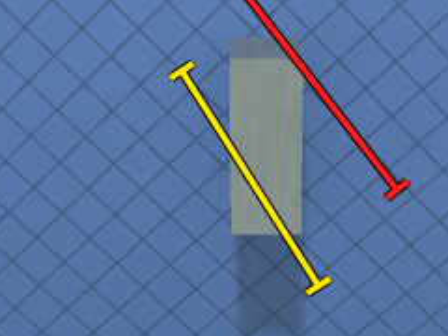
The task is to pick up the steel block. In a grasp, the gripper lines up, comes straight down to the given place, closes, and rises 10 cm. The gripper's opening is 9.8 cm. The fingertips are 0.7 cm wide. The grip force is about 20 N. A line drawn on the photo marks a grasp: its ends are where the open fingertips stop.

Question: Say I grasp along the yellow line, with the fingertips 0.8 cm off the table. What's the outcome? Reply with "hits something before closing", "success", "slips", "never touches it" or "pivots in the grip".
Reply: slips
